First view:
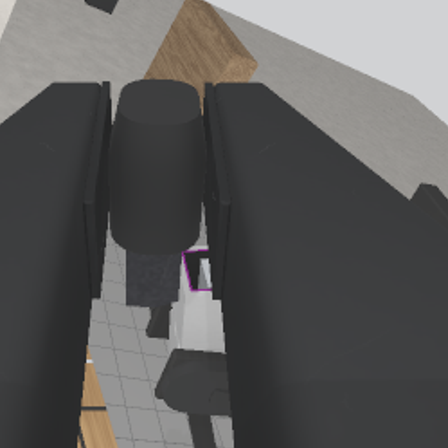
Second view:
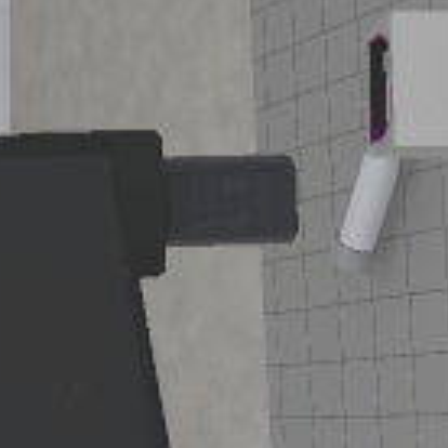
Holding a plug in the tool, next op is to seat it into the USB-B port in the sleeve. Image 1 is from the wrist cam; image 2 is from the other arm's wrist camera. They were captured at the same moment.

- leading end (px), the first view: (152, 286)
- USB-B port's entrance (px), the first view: (211, 268)
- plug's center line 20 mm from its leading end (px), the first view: (156, 173)
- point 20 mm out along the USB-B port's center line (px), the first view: (222, 168)
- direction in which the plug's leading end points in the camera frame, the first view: [-0.02, 0.83, 0.56]
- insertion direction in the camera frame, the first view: [-0.02, 0.83, 0.56]
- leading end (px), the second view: (292, 199)
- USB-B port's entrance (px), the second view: (379, 87)
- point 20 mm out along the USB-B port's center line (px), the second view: (143, 89)
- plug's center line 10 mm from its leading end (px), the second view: (183, 202)
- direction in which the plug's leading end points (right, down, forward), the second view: [0.98, -0.03, 0.18]
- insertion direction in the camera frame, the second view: [0.98, -0.03, 0.18]
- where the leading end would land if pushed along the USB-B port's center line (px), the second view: (358, 198)
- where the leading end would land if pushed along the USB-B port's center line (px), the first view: (151, 316)
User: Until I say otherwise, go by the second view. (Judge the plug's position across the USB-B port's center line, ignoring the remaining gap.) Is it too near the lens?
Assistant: No
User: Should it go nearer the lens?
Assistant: Yes
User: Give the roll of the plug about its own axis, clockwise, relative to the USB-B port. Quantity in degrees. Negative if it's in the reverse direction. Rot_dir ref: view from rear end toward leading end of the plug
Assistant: 8
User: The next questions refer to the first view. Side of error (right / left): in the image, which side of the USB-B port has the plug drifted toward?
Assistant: Left
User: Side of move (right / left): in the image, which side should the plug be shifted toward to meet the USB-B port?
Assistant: Right
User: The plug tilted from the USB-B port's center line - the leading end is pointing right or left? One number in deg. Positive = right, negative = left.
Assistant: 0
